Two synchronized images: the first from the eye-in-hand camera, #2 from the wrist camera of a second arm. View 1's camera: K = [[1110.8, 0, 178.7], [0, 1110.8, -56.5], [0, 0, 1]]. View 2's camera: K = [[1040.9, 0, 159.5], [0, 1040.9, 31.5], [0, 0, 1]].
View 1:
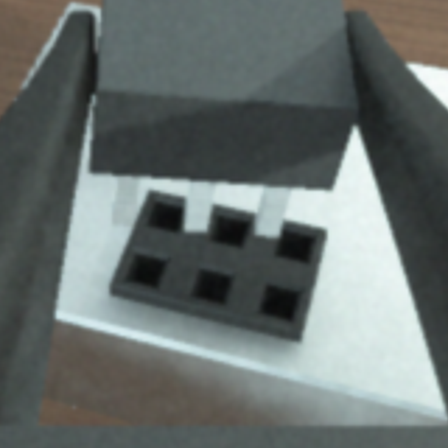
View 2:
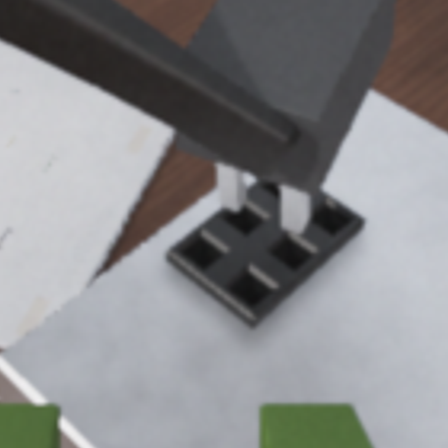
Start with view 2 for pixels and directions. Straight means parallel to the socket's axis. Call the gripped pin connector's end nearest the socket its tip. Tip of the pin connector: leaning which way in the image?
Right

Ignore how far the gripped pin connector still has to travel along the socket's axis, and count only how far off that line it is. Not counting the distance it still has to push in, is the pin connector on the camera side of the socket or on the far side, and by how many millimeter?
On the far side, 4 mm.

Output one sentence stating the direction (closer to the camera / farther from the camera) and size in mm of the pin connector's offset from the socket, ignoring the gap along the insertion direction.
The pin connector is 4 mm farther from the camera.

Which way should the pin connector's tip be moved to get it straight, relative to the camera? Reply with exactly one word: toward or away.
toward

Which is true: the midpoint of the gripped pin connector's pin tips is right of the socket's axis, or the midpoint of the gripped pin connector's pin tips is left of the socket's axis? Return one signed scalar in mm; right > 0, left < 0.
2

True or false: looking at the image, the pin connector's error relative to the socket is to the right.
True

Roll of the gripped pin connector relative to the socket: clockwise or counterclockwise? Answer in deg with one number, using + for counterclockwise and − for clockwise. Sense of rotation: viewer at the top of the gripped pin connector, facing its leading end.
17

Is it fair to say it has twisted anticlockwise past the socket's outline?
Yes
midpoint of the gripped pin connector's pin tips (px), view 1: [194, 191]
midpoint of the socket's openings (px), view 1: [220, 255]
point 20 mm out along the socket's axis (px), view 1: [218, 181]
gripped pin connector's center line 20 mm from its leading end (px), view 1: [210, 114]
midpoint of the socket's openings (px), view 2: [267, 233]
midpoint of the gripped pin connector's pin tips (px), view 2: [289, 163]
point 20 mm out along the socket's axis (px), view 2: [276, 159]
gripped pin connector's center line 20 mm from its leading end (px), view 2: [288, 91]
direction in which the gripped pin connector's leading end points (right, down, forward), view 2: [0.09, 0.71, 0.70]
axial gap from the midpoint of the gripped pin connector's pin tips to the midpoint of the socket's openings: 16 mm
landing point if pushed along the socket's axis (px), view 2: [281, 221]
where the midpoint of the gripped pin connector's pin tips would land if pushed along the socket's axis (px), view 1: [197, 250]

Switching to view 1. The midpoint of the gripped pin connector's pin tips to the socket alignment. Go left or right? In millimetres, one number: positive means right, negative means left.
4

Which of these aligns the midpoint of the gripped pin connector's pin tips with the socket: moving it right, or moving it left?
right
